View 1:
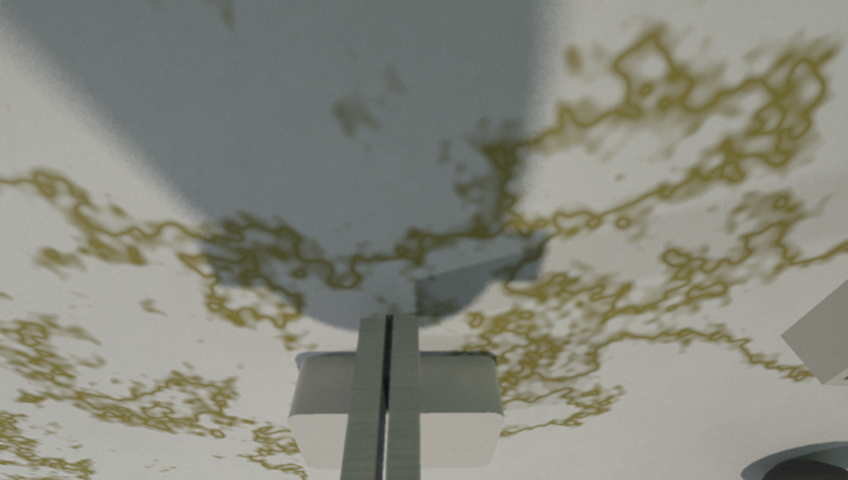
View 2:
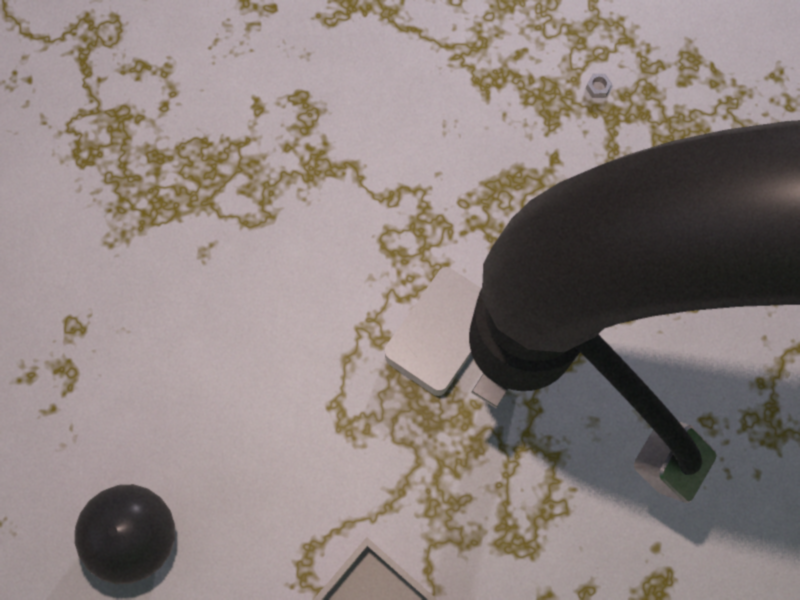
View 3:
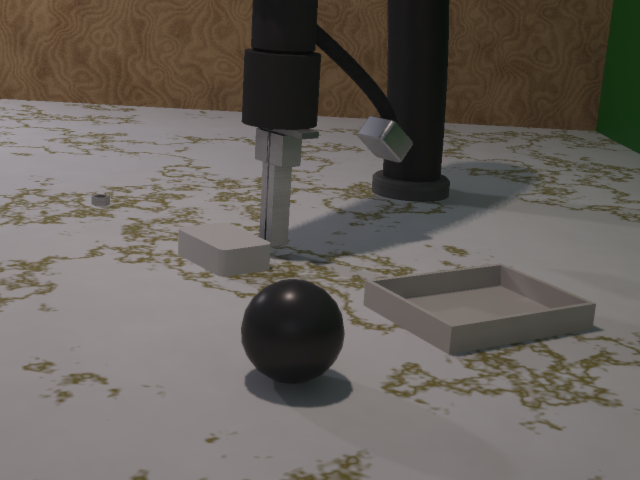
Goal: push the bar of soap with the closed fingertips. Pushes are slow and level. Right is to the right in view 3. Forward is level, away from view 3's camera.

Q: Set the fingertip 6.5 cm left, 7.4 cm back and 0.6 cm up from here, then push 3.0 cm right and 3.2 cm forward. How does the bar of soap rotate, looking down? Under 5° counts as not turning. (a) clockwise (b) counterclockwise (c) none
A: b
